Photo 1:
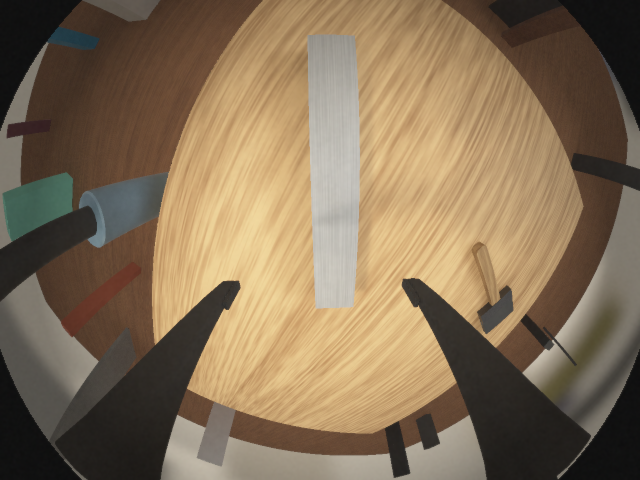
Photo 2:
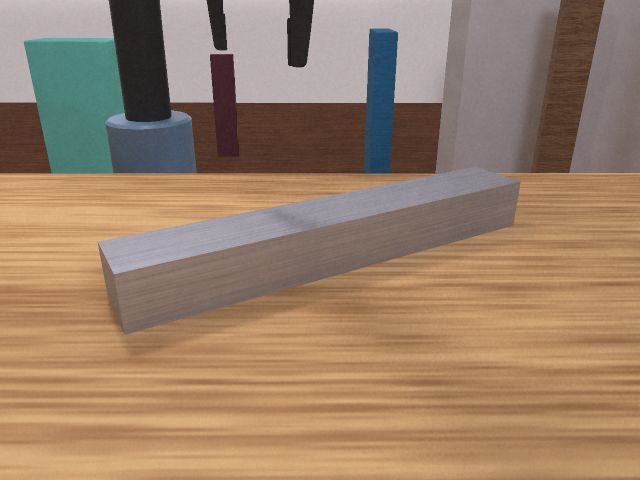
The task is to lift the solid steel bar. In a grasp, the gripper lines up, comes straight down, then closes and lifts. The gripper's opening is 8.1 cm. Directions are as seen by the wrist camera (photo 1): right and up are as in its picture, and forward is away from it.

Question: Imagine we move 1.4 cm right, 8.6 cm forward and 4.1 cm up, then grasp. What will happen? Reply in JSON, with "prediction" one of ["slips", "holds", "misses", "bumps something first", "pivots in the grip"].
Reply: {"prediction": "pivots in the grip"}

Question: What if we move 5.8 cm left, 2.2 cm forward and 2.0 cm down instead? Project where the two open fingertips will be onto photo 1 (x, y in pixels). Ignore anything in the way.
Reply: [180, 299] and [292, 308]

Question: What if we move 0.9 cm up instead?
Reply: [239, 265] and [402, 263]

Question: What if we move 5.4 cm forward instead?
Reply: [266, 269] and [374, 268]

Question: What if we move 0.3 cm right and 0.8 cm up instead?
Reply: [244, 267] and [407, 265]

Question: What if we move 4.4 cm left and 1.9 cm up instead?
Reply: [171, 245] and [313, 243]

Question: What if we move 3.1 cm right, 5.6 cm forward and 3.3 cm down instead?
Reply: [308, 311] and [408, 306]

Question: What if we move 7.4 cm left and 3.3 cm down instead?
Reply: [148, 322] and [258, 342]

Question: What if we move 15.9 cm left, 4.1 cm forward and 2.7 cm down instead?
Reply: [121, 288] and [176, 298]
